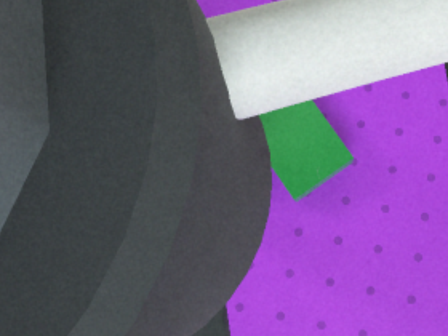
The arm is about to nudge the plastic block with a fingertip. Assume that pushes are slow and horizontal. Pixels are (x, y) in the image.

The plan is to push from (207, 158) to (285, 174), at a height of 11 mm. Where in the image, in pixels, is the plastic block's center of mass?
(294, 138)

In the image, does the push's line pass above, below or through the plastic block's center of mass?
Below it

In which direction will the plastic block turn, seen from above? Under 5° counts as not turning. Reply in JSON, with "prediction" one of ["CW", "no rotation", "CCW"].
{"prediction": "CCW"}
